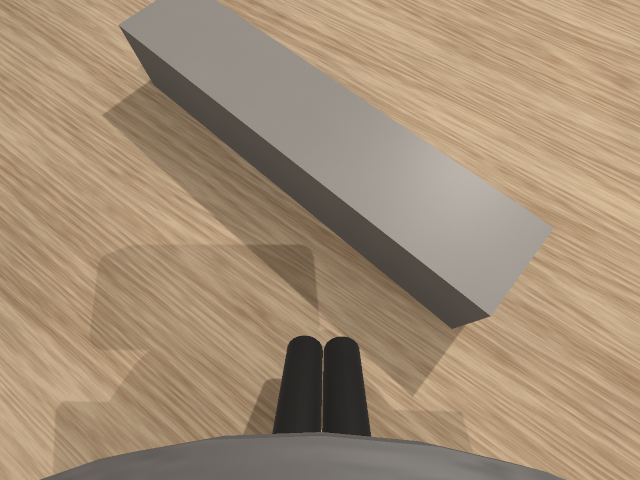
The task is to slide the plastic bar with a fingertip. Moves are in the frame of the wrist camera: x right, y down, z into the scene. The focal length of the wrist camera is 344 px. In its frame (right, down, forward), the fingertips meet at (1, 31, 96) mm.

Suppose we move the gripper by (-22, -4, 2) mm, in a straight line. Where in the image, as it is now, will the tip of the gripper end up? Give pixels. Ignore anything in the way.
(247, 333)

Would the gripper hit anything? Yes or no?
No

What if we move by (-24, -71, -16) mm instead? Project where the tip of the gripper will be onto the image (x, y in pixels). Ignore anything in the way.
(222, 67)
